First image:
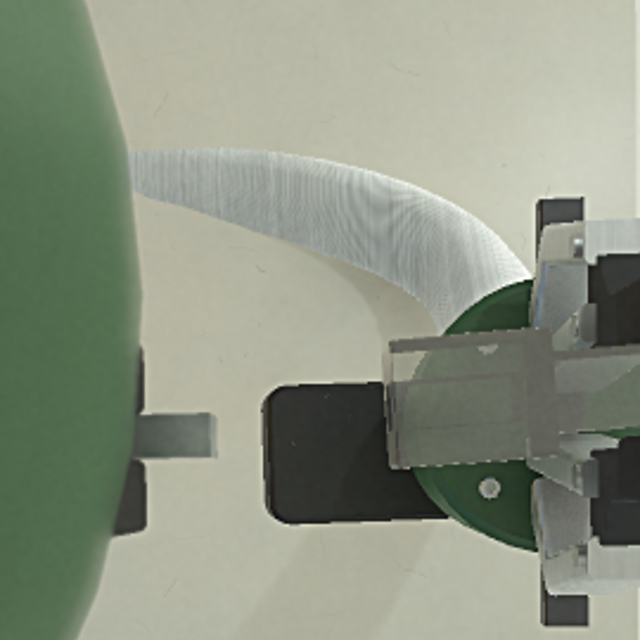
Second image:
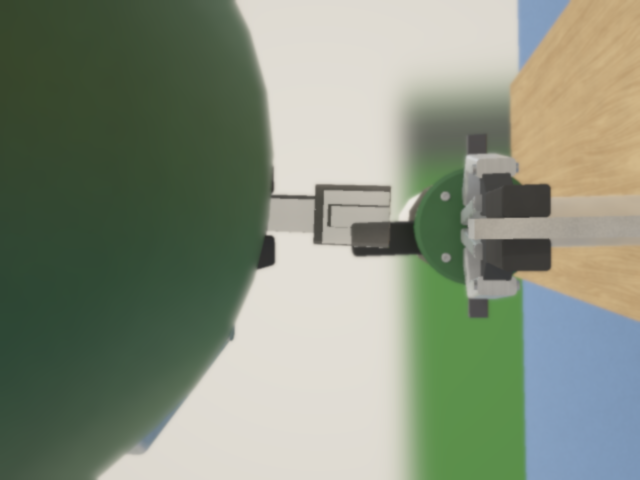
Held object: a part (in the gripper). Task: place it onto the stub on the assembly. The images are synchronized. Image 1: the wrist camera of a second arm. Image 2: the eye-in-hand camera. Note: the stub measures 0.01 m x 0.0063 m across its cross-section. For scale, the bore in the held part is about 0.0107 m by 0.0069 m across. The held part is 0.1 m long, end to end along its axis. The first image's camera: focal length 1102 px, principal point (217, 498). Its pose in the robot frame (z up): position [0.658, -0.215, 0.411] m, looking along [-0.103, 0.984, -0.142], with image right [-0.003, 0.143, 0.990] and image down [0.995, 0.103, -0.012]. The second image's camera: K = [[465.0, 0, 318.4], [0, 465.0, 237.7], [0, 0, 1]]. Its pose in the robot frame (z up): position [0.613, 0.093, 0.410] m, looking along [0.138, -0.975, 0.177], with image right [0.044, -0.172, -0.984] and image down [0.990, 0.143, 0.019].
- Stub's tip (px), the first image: (213, 436)
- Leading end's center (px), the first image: (389, 407)
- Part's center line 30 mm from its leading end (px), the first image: (596, 391)
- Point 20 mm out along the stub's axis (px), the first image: (352, 433)
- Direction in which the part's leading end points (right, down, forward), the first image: [-0.99, 0.07, 0.10]
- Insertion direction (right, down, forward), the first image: [-1.00, 0.02, 0.10]
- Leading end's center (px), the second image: (389, 217)
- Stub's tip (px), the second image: (471, 228)
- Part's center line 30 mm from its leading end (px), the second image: (294, 214)
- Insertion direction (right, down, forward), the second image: [0.99, -0.02, -0.13]
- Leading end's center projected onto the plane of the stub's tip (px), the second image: (475, 216)
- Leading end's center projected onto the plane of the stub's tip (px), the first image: (217, 412)

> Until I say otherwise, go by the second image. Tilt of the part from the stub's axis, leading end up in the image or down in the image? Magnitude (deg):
Down, 3.0 degrees

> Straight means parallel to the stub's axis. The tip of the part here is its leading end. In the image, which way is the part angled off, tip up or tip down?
Tip down

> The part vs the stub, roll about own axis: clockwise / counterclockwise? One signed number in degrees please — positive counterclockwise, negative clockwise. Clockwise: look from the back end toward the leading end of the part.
1.2

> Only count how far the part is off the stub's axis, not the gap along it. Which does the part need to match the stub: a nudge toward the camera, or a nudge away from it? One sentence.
It needs a nudge away from the camera.

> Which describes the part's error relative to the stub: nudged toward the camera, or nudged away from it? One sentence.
It's nudged toward the camera.
